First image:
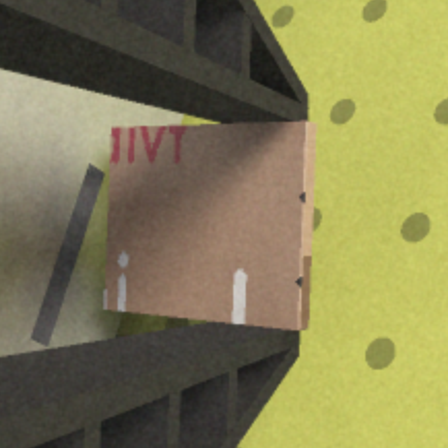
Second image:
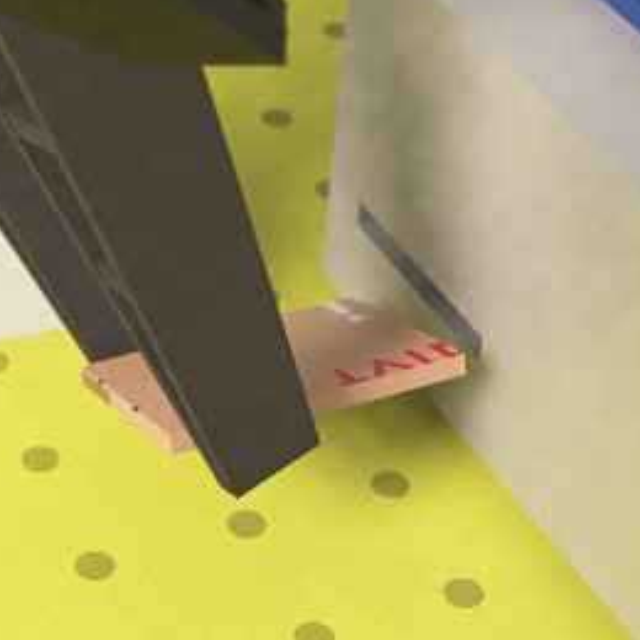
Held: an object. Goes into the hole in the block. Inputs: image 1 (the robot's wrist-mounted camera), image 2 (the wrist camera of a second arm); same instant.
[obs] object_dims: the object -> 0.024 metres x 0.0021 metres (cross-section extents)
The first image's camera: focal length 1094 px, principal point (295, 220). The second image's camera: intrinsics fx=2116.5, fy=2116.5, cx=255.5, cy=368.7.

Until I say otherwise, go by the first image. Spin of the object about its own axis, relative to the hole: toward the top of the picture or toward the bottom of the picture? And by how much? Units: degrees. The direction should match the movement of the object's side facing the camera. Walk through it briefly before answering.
Across its leading end, its midline runs from (108, 308) to (115, 127)
Matched to the hole, that would run from (82, 302) to (140, 138)
So it's rolled about 23° toward the bottom of the picture
Answer: down, 23°

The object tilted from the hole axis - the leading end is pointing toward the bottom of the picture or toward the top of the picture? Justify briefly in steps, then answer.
Leading end at (112, 218)
30 mm back along its center line: (294, 225)
If it were straight, that would be at (297, 215)
The difference has a component of 9.7 px toward the bottom of the picture
At about 8.58 px/mm, that's 9.7 / 8.58 = 1.1 mm
Its rear end leans asin(1.1 / 30) = 2° that way, so its leading end points toward the top of the picture
Answer: up

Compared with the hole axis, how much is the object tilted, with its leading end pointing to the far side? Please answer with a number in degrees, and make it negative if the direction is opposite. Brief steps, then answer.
If it were straight, the object would be seen about 45° from end-on
It's seen about 44° from end-on
Its rear end leans 45 - 44 = 1° to the near side, so its leading end points to the far side
Answer: 1

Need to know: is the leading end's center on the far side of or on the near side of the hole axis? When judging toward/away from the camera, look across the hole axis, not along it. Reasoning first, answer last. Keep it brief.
The first image: leading end at (112, 218), hole at (69, 253)
The second image: leading end at (409, 332), hole at (417, 279)
Let g be the gap along the axis, d the offset away from the first image's camera, and s the offset downward in the first image
s ≈ -4.6 mm
In the first image it looks 5.5 mm out along the axis: 0.68 g + 0.73 d + 0.02 s = 5.5
In the second image it looks 5.0 mm across the axis (down is positive): 0.94 d - 0.34 s = 5.0
Solving: g = 4.3 mm, d = 3.7 mm
Answer: far side

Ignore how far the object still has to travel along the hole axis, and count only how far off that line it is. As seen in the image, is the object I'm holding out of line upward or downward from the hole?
upward
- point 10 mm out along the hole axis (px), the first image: (124, 253)
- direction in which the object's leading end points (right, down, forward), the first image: [-0.81, -0.03, 0.59]
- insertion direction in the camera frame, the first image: [-0.82, 0.01, 0.58]
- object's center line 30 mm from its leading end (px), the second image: (141, 404)
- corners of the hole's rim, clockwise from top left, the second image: (360, 201), (483, 338), (479, 362), (357, 225)
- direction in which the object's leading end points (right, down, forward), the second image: [0.90, -0.24, 0.35]
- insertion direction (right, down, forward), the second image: [0.88, -0.27, 0.38]
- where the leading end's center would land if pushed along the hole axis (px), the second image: (444, 322)
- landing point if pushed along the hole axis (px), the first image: (89, 218)

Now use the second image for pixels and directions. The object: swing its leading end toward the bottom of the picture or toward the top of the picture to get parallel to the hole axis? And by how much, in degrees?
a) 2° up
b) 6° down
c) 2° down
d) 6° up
a

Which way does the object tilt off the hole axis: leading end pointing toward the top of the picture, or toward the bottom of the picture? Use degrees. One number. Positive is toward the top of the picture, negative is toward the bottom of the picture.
-2
